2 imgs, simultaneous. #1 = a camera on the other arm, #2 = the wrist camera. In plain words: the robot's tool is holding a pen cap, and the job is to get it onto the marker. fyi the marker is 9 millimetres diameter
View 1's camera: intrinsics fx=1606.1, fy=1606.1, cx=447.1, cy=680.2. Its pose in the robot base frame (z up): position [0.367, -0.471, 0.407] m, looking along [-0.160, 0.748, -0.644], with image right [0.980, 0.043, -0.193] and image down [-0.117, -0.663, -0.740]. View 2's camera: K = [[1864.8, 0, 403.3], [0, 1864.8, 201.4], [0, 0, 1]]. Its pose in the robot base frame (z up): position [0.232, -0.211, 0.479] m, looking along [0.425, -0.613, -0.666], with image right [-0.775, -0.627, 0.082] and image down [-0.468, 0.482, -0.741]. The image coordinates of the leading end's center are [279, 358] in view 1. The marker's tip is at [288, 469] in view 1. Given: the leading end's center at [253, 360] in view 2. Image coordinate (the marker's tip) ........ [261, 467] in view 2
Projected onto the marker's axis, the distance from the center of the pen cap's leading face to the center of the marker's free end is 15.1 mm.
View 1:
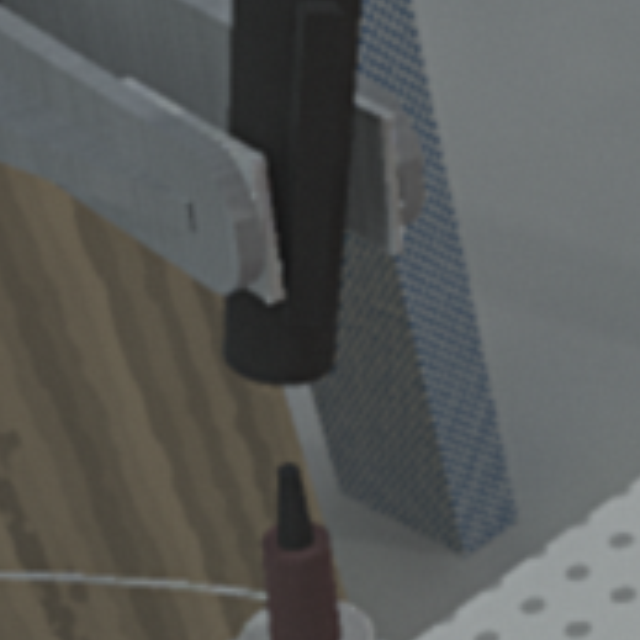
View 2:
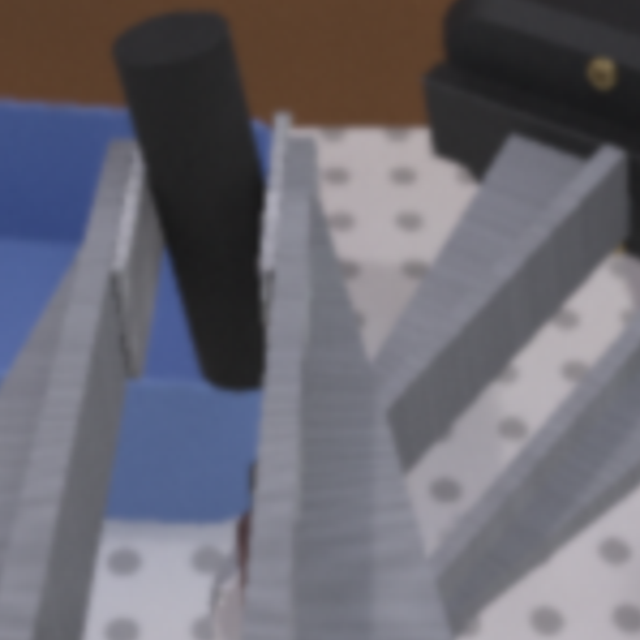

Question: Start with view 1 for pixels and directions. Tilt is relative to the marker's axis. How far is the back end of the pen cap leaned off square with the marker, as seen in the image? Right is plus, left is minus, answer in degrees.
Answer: 8°
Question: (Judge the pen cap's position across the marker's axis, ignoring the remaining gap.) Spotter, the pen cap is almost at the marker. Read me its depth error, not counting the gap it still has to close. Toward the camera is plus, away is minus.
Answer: +1.3 mm
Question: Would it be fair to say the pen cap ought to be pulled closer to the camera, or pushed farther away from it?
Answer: pushed
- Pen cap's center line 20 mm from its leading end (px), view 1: [288, 181]
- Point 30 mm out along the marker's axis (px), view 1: [262, 222]
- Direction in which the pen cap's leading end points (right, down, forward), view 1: [-0.11, 0.75, 0.65]
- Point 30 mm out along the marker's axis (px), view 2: [234, 262]
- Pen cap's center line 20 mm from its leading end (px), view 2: [214, 210]
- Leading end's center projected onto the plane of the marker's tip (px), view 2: [265, 459]
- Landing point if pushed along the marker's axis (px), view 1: [291, 475]
